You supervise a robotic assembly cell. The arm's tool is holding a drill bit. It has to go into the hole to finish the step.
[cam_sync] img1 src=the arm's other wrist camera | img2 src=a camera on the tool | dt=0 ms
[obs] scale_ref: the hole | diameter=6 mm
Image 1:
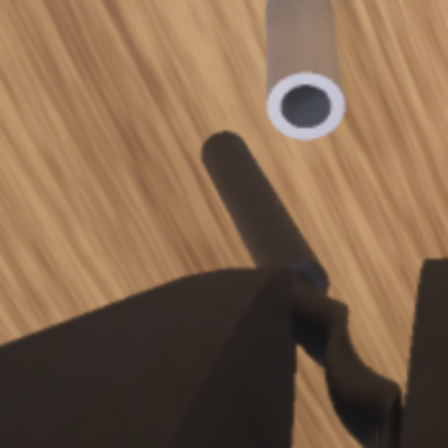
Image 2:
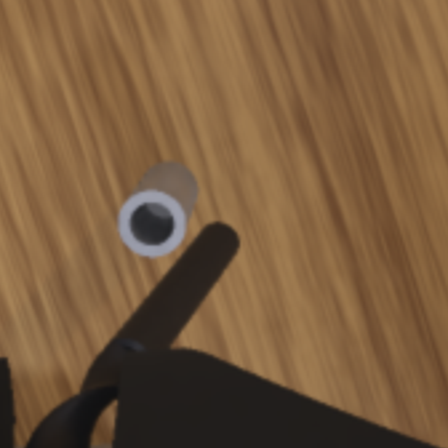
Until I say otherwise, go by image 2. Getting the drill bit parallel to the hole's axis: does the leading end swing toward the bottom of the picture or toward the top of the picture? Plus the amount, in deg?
Down, 9 degrees
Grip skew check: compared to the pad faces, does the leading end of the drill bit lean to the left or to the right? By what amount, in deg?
Right, 20 degrees
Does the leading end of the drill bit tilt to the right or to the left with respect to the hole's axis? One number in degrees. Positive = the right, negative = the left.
13
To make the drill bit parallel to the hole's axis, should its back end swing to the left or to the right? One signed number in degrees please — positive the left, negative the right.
-13
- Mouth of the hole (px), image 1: (305, 106)
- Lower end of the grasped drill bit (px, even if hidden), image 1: (223, 151)
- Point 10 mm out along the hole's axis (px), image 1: (309, 152)
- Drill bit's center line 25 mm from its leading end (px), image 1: (278, 248)
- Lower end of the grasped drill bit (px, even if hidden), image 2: (220, 239)
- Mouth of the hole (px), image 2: (151, 224)
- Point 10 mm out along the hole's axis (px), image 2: (143, 240)
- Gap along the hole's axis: 8.9 mm
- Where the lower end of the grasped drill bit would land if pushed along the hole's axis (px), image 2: (223, 224)
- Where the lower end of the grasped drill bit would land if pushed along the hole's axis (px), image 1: (224, 110)
